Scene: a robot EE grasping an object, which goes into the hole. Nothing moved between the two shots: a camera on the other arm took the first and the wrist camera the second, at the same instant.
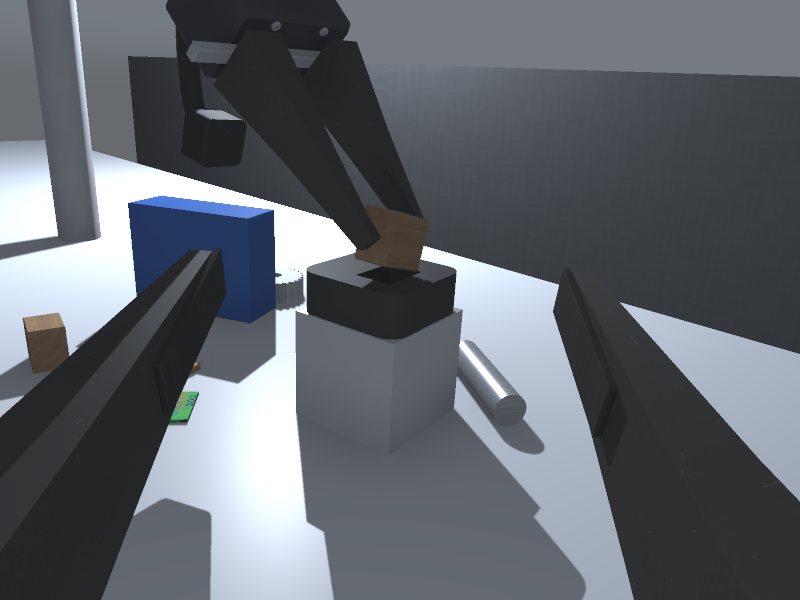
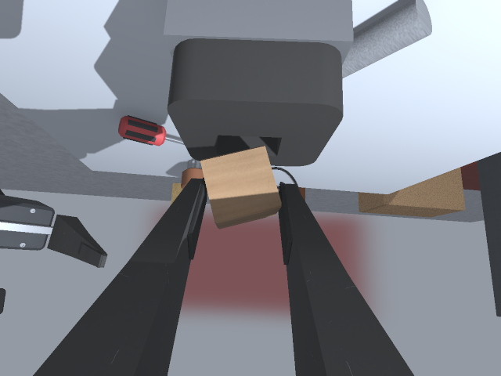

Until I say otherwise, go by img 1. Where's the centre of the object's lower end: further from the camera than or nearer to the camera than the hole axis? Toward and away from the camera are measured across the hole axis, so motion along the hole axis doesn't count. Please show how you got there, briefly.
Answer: Img 1: leading end at (386, 265), hole at (389, 273)
Img 2: leading end at (233, 160), hole at (246, 146)
Let g be the gap along the axis, d the offset away from img 1's camera, and s the offset to the right in img 1
s ≈ -1.8 mm
In img 1 it looks 4.0 mm out along the axis: 0.95 g + 0.3 d = 4.0
In img 2 it looks -5.9 mm across the axis (right is positive): 0.79 d + 0.61 s = -5.9
Solving: g = 6.1 mm, d = -6.1 mm
Final answer: nearer

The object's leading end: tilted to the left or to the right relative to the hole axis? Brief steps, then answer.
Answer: Leading end at (386, 265)
20 mm back along its center line: (395, 227)
If it were straight, that would be at (388, 227)
The difference has a component of 7.1 px to the right
At about 1.97 px/mm, that's 7.1 / 1.97 = 3.6 mm
Its rear end leans asin(3.6 / 20) = 10° that way, so its leading end points to the left
Final answer: left

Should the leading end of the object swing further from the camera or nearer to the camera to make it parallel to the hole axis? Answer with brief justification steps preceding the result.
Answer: If it were straight, the object would be seen about 73° from end-on
It's seen about 87° from end-on
Its rear end leans 87 - 73 = 14° further from the camera, so its leading end points nearer to the camera
Final answer: further

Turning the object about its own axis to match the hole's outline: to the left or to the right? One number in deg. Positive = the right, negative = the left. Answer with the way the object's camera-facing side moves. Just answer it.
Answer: +2
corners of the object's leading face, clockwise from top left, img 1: (355, 258), (386, 263), (415, 271), (385, 267)
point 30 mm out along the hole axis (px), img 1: (392, 217)
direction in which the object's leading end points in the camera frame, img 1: [-0.23, 0.97, 0.09]
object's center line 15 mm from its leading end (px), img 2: (241, 191)
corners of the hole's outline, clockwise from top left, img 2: (211, 134), (281, 137), (277, 156), (216, 153)
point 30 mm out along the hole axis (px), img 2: (243, 212)
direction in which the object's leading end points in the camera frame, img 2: [-0.25, -0.95, 0.21]
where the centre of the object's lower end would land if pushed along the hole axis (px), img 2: (233, 147)
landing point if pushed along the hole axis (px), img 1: (385, 276)
